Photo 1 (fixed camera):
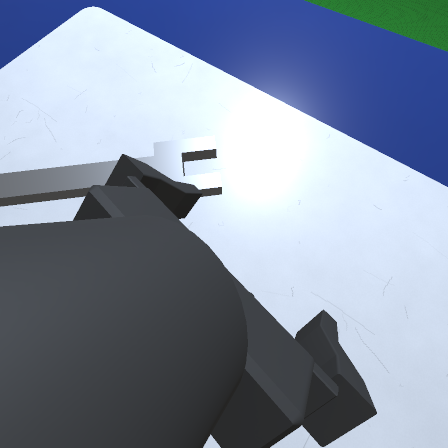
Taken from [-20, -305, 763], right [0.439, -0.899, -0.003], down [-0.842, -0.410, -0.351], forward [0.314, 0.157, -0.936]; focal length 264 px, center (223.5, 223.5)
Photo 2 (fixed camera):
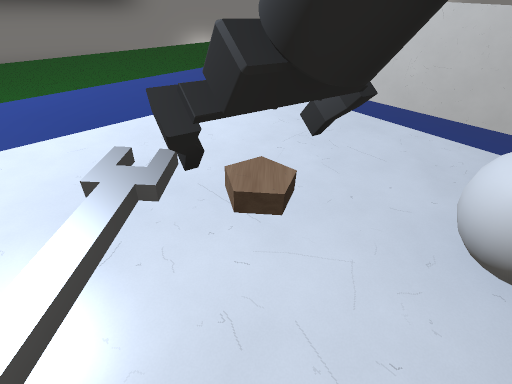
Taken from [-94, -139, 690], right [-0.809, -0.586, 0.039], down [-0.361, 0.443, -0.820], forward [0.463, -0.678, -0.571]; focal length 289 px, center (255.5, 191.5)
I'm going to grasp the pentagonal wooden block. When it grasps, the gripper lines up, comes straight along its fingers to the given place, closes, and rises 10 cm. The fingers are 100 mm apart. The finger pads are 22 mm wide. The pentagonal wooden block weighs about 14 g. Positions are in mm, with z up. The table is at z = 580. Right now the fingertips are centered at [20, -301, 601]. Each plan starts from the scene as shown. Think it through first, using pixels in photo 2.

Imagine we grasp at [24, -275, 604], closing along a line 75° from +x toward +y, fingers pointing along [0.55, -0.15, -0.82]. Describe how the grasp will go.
Open fingertips: [157, 164] and [281, 127]
Their height above the table: 24 mm
Way in: clear.
Between the pads: nothing. They close 4 mm to the side of it.
Answer: The fingers miss it, and close on air.

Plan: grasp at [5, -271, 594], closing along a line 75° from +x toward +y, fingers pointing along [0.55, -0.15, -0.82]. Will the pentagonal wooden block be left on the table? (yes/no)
Open fingertips: [176, 193] and [299, 148]
Their height above the table: 14 mm
Way in: clear.
The fingers overlap it by 9 mm from their tips.
Width at the pads: 42 mm
Once gripped, the pads press on it about 20° from head-on.
Weight: about 14 g
Center of mass: [259, 184]
The pads can hold that.
Answer: no

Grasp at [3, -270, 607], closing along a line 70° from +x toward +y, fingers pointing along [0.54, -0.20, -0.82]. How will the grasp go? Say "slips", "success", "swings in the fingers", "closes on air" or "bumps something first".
Open fingertips: [171, 172] and [307, 136]
Their height above the table: 27 mm
Way in: clear.
Between the pads: nothing. They close 6 mm short of it.
Answer: closes on air
